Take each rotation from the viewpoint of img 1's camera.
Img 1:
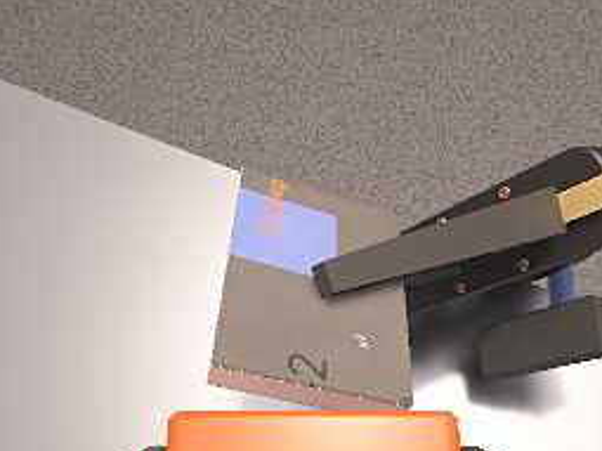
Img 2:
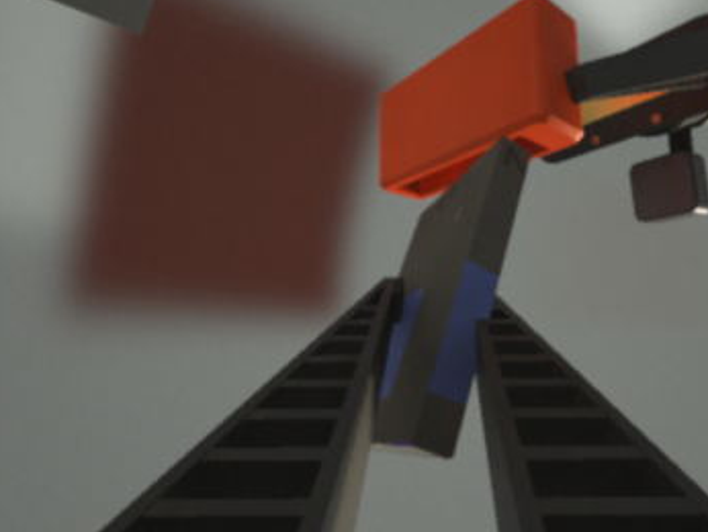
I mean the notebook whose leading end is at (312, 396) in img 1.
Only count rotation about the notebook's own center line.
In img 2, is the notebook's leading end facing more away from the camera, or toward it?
Away
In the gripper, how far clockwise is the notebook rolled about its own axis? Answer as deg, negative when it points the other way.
-27
